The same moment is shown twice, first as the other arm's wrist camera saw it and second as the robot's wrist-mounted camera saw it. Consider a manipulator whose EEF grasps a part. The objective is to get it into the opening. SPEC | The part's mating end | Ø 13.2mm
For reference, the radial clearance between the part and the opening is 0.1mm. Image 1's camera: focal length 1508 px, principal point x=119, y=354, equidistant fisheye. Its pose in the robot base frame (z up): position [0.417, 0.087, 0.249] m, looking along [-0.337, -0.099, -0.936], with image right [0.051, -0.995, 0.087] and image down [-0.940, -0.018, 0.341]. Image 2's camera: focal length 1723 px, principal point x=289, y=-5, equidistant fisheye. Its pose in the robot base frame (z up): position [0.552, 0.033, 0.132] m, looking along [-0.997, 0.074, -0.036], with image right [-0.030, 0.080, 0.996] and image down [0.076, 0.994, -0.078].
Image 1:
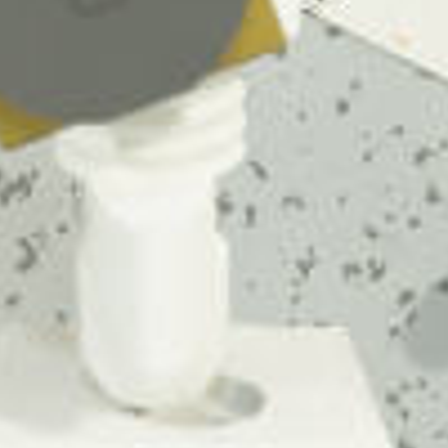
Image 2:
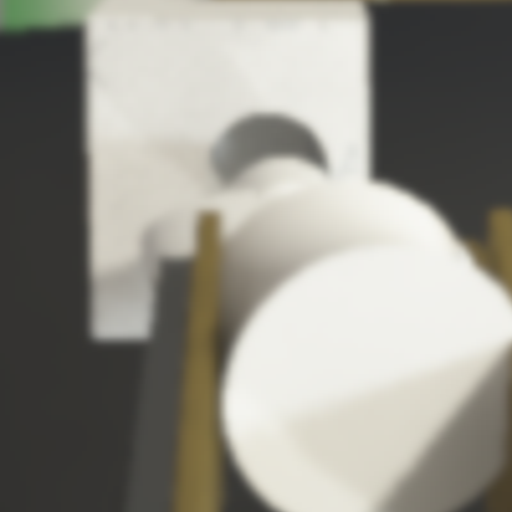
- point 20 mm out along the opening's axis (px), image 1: x=198, y=188
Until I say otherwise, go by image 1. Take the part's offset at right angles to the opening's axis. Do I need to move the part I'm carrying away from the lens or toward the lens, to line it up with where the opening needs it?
I need to move it away from the lens.
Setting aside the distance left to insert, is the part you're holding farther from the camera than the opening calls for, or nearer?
Nearer
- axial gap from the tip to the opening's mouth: 2.4 mm
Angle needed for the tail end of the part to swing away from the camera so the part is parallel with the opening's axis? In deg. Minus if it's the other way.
9.8
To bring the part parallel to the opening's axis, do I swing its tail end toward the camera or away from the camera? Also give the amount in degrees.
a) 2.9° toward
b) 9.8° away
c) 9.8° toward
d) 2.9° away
b
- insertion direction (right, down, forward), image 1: [0.00, 0.93, 0.36]
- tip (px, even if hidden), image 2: x=275, y=209
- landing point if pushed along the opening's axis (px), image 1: x=154, y=402
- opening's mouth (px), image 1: x=194, y=398
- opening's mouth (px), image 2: x=268, y=171
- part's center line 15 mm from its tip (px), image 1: x=151, y=230
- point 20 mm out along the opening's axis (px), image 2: x=265, y=218
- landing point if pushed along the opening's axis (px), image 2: x=276, y=204
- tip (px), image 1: x=155, y=378
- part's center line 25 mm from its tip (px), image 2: x=317, y=282
